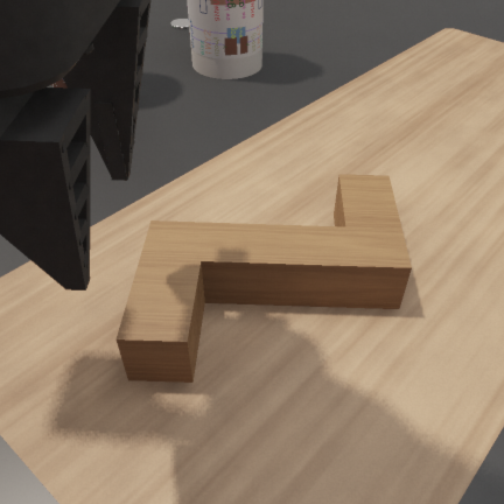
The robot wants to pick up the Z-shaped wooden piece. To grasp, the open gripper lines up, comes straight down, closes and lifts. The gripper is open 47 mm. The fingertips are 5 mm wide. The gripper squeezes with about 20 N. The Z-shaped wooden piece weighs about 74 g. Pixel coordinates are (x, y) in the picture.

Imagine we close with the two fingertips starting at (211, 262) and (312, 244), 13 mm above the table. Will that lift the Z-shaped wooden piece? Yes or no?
No
